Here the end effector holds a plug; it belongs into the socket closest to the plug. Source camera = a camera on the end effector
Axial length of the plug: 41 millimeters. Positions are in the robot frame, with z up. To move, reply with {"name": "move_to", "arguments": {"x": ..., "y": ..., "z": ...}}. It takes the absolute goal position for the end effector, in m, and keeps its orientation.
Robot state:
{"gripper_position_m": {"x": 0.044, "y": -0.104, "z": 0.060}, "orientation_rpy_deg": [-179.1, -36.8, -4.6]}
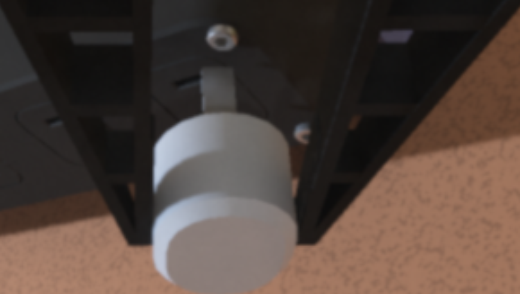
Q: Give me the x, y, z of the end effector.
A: {"x": 0.044, "y": -0.104, "z": 0.060}
